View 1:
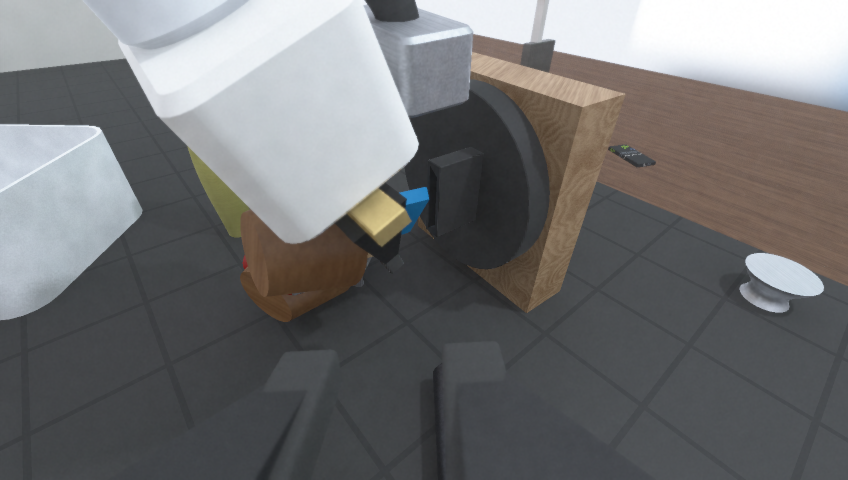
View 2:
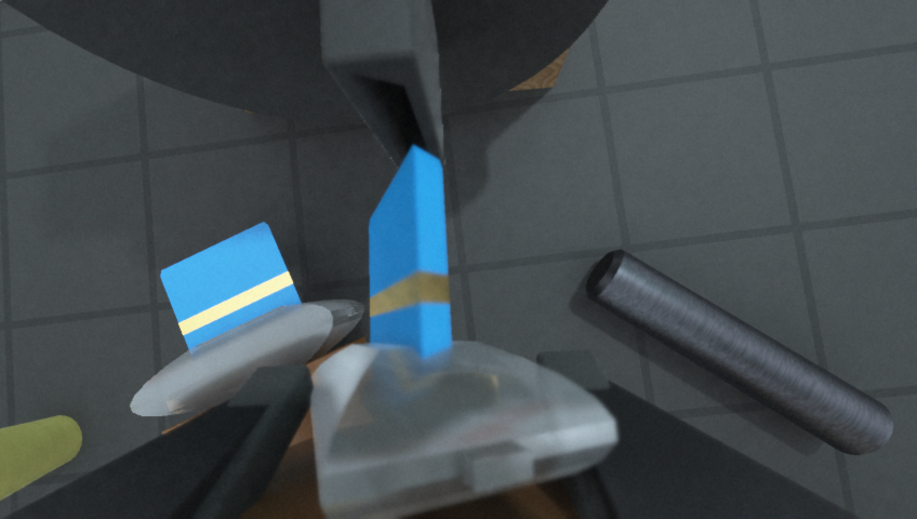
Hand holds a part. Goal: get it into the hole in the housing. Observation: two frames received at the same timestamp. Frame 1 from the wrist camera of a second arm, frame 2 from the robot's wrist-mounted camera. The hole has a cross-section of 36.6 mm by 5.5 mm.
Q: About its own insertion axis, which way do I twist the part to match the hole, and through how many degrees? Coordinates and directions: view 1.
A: Counterclockwise, through 25 degrees.

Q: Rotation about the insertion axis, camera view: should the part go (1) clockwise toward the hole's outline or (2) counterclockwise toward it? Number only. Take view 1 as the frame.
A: 2

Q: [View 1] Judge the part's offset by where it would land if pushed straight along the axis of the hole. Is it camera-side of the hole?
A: No.

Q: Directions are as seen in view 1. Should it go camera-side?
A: Yes.

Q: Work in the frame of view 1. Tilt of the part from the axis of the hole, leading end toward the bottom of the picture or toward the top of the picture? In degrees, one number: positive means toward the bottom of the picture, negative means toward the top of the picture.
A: 5

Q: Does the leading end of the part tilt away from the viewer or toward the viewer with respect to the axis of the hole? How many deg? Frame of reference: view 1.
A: Away, 5 degrees

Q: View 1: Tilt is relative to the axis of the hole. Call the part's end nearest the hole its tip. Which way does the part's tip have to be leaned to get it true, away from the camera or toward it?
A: Toward
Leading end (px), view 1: [416, 212]
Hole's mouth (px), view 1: [432, 200]
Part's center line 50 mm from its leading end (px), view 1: [324, 237]
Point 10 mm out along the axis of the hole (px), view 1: [416, 206]
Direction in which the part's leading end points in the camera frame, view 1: [0.79, -0.25, 0.56]
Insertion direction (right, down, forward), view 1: [0.80, -0.35, 0.48]
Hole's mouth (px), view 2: [404, 133]
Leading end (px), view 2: [400, 191]
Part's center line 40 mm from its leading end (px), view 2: [407, 442]
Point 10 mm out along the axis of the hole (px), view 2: [407, 195]
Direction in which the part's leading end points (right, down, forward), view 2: [-0.06, -0.98, 0.19]
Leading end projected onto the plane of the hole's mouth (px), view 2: [397, 146]
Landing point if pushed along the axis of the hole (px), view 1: [429, 207]

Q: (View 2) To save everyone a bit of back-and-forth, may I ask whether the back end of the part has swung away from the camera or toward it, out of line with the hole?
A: Toward

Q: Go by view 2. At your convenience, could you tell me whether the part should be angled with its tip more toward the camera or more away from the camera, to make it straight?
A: Toward
